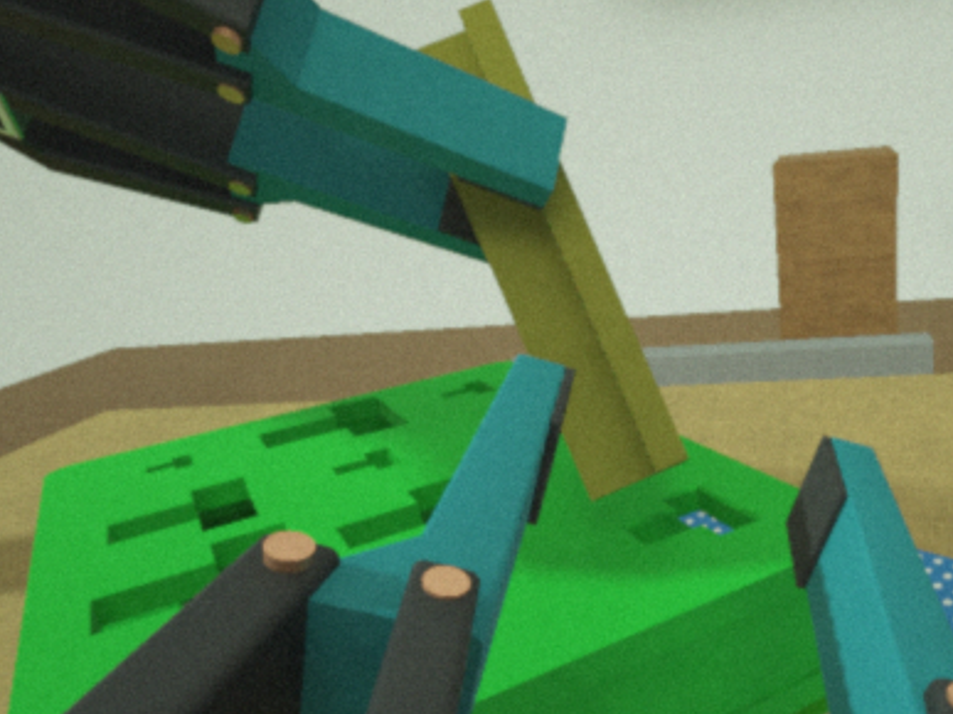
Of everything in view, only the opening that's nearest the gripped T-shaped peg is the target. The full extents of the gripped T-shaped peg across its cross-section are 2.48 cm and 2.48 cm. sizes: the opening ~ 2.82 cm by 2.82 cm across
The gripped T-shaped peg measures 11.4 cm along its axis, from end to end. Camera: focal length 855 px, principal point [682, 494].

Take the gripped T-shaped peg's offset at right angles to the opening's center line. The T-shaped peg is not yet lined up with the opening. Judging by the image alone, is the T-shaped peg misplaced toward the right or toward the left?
Toward the left

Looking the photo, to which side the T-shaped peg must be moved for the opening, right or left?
Right

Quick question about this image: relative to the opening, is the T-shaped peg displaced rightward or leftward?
It's displaced leftward.

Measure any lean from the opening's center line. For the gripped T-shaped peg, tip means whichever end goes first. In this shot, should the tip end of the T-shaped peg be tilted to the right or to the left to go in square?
It should be tilted to the left.

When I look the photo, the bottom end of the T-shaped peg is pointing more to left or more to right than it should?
right

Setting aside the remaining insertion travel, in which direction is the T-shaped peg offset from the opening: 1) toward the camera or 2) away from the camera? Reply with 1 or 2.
1

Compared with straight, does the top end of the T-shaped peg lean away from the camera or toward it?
away
